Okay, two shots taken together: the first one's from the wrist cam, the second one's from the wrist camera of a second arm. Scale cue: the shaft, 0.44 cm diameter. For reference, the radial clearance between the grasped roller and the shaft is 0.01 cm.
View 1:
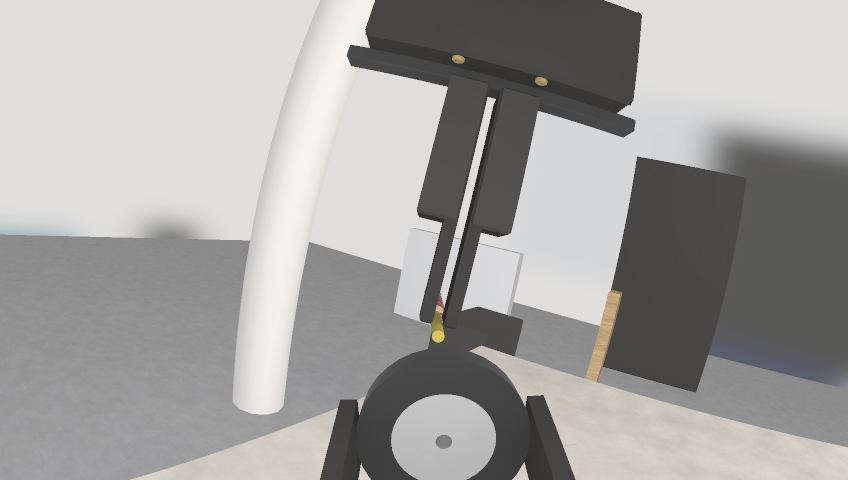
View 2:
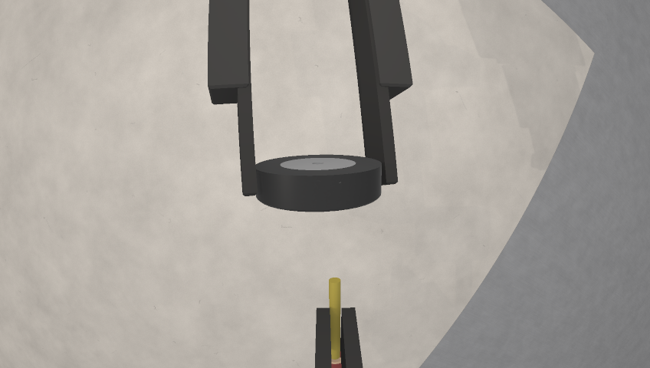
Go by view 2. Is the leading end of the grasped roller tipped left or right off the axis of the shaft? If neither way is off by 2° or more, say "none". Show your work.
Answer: Leading end at (318, 194)
10 mm back along its center line: (318, 169)
If it were straight, that would be at (318, 169)
The difference has a component of 0.1 px left
At about 2.53 px/mm, that's 0.1 / 2.53 = 0.0 mm
Its rear end leans asin(0.0 / 10) = 0° that way
=> none
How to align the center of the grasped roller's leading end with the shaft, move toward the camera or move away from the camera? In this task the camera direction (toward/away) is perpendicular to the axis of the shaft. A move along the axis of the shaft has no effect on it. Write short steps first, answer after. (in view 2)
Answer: View 2: leading end at (318, 194), shaft at (334, 280)
View 1: leading end at (442, 423), shaft at (438, 336)
Let g be the gap along the axis, d the offset away from view 2's camera, and s the offset to the right in view 2
s ≈ -5.7 mm
In view 2 it looks 34.2 mm out along the axis: 0.88 g + 0.48 d + 0.01 s = 34.2
In view 1 it looks 27.2 mm out along the axis: 0.24 g + 0.9 d - 0.36 s = 27.2
Solving: g = 27.7 mm, d = 20.6 mm
=> toward
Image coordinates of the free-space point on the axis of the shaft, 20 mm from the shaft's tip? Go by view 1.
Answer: (440, 351)
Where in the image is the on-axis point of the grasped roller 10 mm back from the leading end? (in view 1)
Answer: (443, 437)
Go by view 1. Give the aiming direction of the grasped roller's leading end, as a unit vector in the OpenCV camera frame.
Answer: [0.00, -0.05, 1.00]
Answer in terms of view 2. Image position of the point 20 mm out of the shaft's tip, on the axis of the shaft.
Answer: (334, 230)
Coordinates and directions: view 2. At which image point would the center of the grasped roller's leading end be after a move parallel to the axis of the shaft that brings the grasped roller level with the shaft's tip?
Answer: (319, 257)
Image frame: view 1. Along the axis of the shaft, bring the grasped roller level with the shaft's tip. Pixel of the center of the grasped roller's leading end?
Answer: (439, 391)
